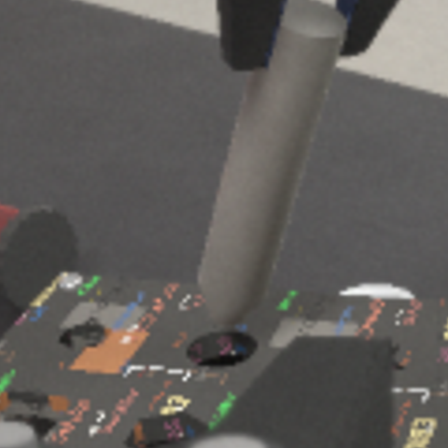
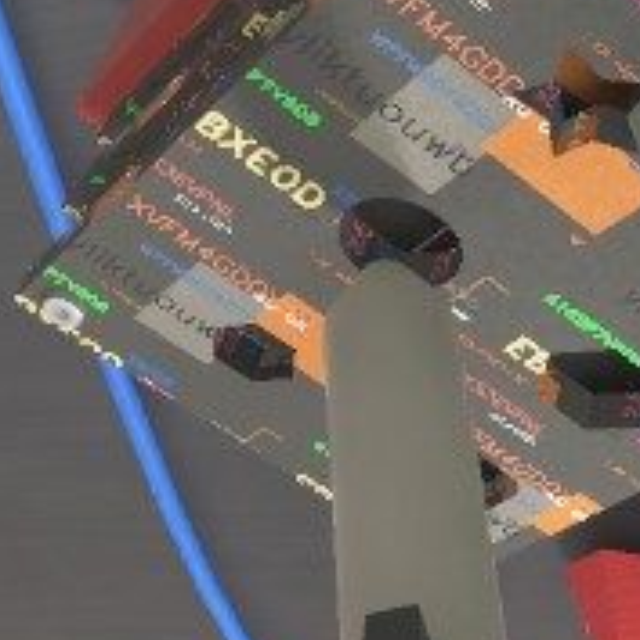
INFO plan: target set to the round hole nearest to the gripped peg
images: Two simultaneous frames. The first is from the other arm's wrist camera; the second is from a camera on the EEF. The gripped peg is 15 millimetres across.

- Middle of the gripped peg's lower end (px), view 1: [225, 315]
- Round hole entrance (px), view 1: [222, 348]
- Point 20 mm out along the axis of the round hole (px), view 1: [210, 265]
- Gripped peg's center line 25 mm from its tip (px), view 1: [249, 224]
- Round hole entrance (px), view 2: [399, 245]
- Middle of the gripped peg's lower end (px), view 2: [385, 284]
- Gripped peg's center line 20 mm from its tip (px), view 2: [396, 393]
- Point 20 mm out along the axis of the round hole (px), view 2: [356, 371]
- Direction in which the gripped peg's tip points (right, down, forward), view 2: [-0.11, -0.67, 0.74]
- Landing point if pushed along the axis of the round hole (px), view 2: [401, 236]
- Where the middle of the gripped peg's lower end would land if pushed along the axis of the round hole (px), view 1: [229, 347]
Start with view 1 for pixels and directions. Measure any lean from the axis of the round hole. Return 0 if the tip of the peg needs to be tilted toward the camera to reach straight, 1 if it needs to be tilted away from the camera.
0
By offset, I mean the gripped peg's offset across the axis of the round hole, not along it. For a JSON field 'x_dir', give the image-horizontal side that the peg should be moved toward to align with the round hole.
left
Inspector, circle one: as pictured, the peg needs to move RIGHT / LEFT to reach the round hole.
Left
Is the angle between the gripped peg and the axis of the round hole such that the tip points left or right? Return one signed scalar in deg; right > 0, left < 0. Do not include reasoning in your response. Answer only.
-16
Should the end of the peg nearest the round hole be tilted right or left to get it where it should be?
right
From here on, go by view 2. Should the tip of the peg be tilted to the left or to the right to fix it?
The tip should be tilted to the right.
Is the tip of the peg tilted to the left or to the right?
The tip is tilted to the left.
